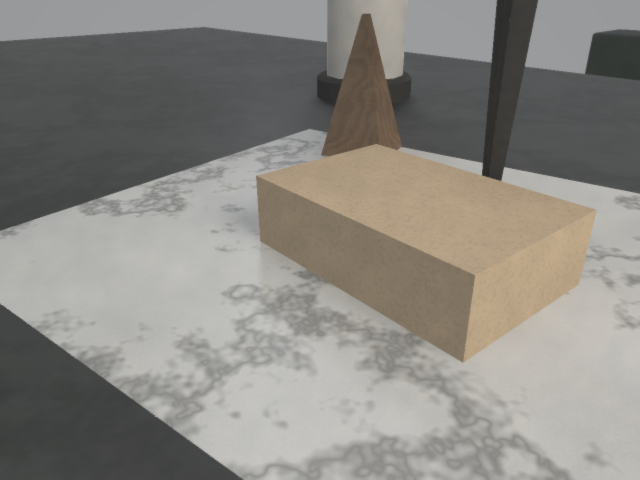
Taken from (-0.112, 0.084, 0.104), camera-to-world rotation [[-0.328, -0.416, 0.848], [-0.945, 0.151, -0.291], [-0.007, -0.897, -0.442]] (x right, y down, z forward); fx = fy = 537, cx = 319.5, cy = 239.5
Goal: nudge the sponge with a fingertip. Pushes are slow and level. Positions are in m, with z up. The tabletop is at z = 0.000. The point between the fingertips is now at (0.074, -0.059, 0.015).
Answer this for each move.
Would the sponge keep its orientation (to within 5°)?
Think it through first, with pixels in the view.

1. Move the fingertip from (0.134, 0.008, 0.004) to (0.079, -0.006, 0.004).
Center of mass: (409, 227)
Path: (302, 193) to (373, 233)
The line of the push goes through the center of mass.
That leaves almost no lever to turn it.
Answer: Yes.
